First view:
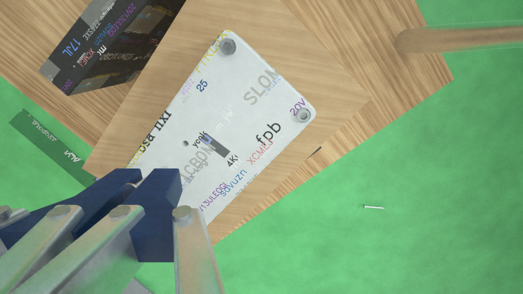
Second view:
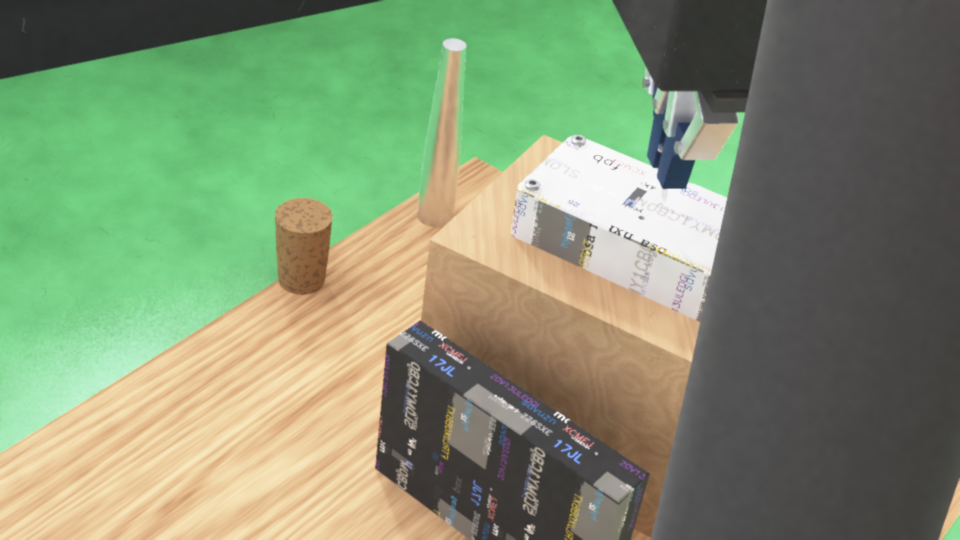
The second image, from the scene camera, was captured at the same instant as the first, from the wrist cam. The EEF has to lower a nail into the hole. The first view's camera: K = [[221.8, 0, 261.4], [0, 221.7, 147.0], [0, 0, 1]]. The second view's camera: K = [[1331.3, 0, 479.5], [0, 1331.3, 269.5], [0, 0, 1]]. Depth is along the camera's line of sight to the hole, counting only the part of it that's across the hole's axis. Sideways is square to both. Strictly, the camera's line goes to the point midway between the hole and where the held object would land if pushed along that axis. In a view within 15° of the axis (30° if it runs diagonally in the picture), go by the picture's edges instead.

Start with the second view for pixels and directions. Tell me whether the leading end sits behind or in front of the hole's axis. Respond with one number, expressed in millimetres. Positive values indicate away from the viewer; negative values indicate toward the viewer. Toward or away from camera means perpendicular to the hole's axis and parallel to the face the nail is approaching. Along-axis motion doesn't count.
-2.1
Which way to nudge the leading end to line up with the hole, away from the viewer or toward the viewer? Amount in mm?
Away, 2.1 mm
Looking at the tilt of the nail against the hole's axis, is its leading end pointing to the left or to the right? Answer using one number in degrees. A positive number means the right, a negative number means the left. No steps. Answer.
10
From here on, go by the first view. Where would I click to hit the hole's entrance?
[185, 143]
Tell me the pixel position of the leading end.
[167, 166]
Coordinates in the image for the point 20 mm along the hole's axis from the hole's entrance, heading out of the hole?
[169, 162]
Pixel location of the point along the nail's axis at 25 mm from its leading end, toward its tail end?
[135, 188]
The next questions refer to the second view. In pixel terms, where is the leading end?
[664, 203]
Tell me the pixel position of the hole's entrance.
[641, 217]
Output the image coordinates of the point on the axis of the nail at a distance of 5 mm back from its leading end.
[664, 193]
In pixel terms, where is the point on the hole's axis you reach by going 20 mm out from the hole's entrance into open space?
[651, 179]
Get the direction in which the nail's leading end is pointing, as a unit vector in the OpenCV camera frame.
[0.08, 0.74, 0.67]
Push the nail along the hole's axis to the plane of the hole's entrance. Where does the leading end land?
[659, 224]
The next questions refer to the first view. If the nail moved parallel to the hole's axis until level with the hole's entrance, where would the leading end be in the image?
[176, 155]
